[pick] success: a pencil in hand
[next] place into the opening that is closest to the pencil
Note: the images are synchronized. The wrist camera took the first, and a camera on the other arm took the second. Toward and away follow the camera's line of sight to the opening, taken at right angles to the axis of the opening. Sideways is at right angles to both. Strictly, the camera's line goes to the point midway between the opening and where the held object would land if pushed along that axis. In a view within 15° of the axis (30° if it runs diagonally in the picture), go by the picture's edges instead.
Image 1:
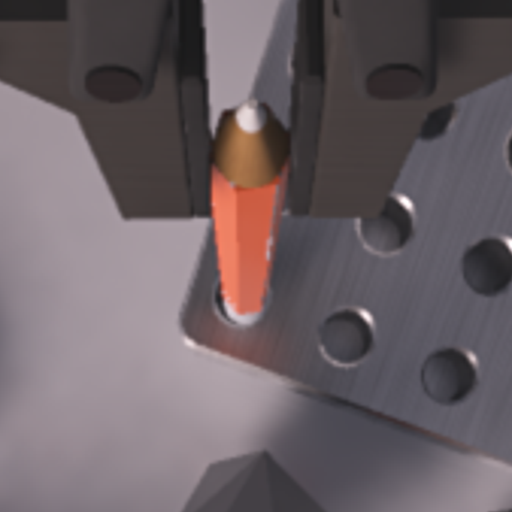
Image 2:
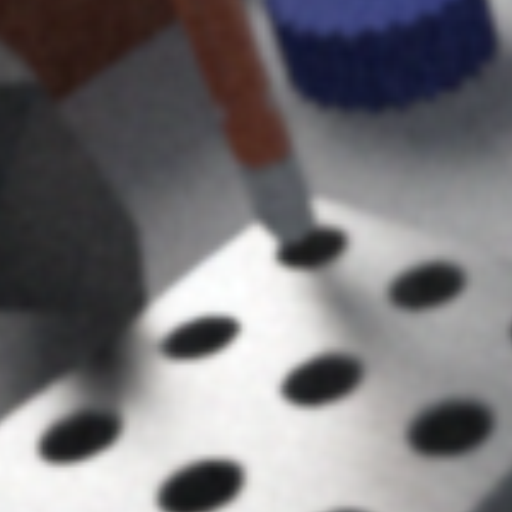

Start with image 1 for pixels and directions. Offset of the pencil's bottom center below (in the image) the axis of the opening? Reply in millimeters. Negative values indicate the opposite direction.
+1.6
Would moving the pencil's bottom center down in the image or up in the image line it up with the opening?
Up
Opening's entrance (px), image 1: (241, 296)
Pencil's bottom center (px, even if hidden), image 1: (245, 302)
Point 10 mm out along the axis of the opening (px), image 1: (241, 290)
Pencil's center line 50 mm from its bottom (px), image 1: (246, 265)
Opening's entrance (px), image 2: (311, 247)
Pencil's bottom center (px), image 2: (291, 228)
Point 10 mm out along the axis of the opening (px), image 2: (292, 196)
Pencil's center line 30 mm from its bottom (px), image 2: (231, 63)
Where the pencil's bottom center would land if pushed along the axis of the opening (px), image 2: (299, 250)
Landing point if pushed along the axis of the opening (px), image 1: (245, 304)
